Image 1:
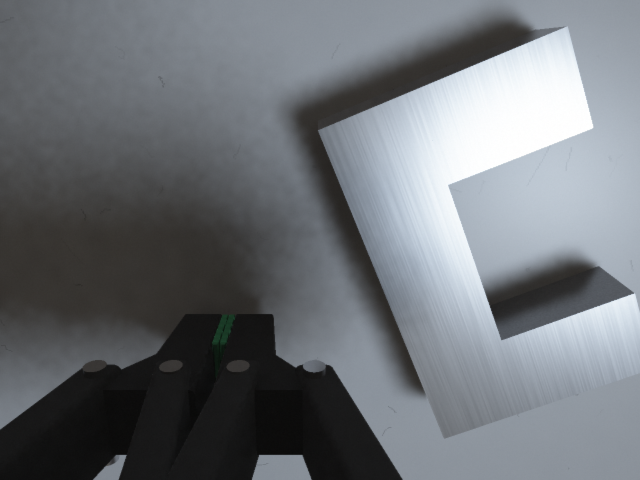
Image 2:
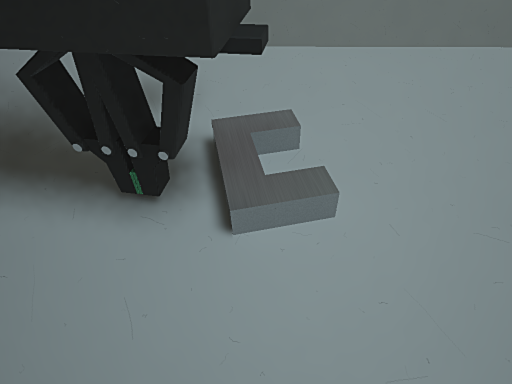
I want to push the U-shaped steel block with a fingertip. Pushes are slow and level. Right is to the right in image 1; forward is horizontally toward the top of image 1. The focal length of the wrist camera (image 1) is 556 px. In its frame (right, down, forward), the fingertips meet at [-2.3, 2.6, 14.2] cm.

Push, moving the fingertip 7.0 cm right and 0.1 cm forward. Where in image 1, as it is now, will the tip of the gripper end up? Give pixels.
[507, 336]

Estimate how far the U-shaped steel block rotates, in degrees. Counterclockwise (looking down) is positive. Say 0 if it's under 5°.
37

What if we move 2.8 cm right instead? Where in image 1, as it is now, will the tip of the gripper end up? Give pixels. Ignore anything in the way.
[339, 340]

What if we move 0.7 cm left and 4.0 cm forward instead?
[192, 188]

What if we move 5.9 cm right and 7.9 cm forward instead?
[494, 5]
